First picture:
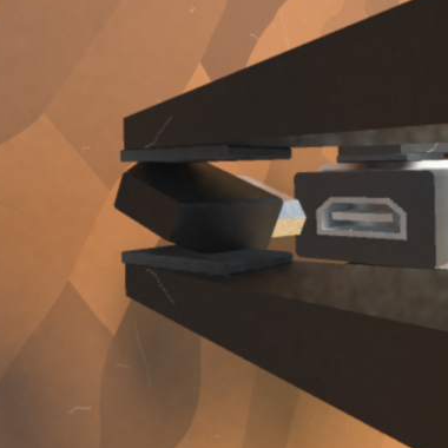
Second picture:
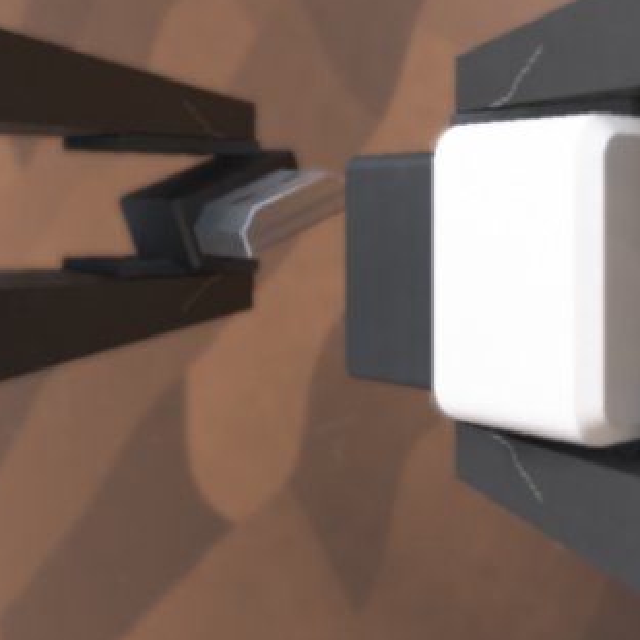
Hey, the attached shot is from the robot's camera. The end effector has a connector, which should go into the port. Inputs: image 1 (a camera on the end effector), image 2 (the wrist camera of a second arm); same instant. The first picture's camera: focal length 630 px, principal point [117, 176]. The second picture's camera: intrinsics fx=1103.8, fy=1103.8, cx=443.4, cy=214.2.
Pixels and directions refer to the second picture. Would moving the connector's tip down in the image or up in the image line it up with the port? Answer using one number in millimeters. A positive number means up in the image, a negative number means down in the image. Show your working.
Leading end at [299, 209], port at [470, 262]
Gap along the axis ≈ 26.2 mm
Pushed straight in, it lands at [488, 208]
Its miss has a component of 53.4 px up in the image
Scale that way ≈ 12.22 px/mm
Offset = 53.4 / 12.22 = 4.4 mm
So: -4.4
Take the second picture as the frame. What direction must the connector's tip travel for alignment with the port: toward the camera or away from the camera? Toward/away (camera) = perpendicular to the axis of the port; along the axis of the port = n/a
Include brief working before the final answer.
The second picture: leading end at [299, 209], port at [470, 262]
The first picture: leading end at [267, 201], port at [359, 217]
Let g be the gap along the axis, d the offset away from the second picture's camera, and s the offset downward in the second picture
s ≈ -4.4 mm
In the second picture it looks 17.3 mm out along the axis: 0.71 g - 0.71 d - 0.02 s = 17.3
In the first picture it looks 12.5 mm out along the axis: 0.44 g + 0.89 d + 0.15 s = 12.5
Solving: g = 26.1 mm, d = 1.9 mm
So: toward
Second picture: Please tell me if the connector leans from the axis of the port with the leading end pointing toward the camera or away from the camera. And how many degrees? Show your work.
Leading end at [299, 209]
20 mm back along its center line: [194, 203]
If it were straight, that would be at [193, 210]
The difference has a component of 0.1 px toward the camera
At about 7.81 px/mm, that's 0.1 / 7.81 = 0.0 mm
Its tail end leans asin(0.0 / 20) = 0° that way
So: 0°
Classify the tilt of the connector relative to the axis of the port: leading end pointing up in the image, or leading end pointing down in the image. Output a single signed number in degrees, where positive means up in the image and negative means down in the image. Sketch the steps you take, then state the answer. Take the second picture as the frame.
Leading end at [299, 209]
20 mm back along its center line: [194, 203]
If it were straight, that would be at [193, 210]
The difference has a component of 6.5 px up in the image
At about 8.86 px/mm, that's 6.5 / 8.86 = 0.7 mm
Its tail end leans asin(0.7 / 20) = 2° that way, so its leading end points down in the image
So: -2
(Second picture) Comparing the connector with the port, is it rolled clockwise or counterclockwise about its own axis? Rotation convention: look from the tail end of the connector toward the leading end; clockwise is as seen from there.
clockwise
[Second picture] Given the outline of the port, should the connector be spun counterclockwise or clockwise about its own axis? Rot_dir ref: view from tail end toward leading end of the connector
counterclockwise
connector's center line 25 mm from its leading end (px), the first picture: [156, 205]
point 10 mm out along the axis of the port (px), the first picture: [331, 221]
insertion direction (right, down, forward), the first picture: [0.72, -0.03, 0.69]
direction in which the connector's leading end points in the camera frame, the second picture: [0.69, 0.04, -0.72]
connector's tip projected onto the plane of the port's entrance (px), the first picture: [348, 193]
